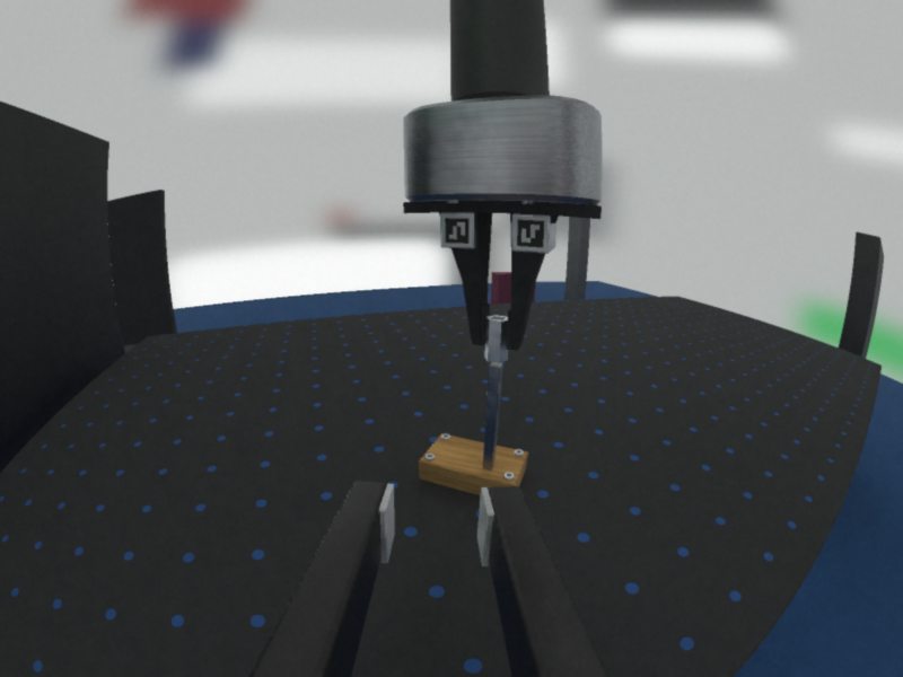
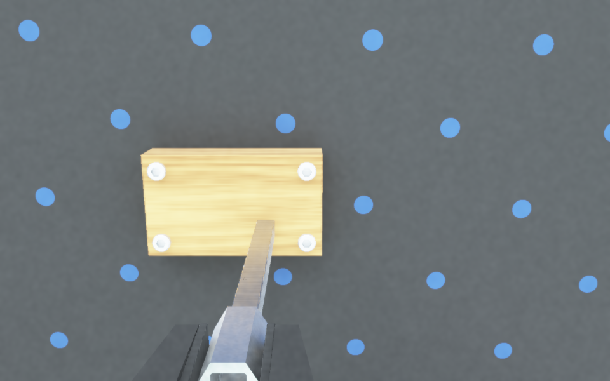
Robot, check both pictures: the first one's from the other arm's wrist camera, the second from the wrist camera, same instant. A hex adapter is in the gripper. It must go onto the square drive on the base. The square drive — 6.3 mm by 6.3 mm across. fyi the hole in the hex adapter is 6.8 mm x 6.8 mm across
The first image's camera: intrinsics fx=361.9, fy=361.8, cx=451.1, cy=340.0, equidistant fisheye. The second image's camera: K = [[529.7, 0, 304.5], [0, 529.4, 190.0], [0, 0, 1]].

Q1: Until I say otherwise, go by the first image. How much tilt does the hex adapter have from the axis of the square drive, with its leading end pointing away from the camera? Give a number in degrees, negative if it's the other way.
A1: 0
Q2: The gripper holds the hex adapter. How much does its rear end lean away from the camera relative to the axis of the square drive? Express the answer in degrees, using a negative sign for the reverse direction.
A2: 0
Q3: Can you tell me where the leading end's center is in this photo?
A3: (496, 359)
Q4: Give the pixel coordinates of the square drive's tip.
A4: (495, 363)
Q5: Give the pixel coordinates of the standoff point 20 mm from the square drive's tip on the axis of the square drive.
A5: (497, 328)
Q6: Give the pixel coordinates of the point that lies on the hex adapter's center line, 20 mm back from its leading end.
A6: (498, 323)
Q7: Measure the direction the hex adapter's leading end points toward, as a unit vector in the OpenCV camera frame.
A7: [-0.01, 0.95, 0.30]
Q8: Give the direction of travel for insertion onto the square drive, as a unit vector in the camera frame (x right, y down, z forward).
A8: [-0.01, 0.95, 0.30]
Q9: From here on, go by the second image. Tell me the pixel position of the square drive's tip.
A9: (244, 322)
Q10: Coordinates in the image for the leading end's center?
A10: (242, 328)
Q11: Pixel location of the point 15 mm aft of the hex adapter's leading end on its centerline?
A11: (234, 365)
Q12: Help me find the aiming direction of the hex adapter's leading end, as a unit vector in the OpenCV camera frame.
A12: [0.00, -0.24, 0.97]
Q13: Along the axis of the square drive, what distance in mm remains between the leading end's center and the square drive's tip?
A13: 2.6 mm
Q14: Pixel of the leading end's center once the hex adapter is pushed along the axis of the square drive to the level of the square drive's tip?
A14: (244, 322)
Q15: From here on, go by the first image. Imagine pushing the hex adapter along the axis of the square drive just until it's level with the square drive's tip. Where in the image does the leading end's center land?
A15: (495, 363)
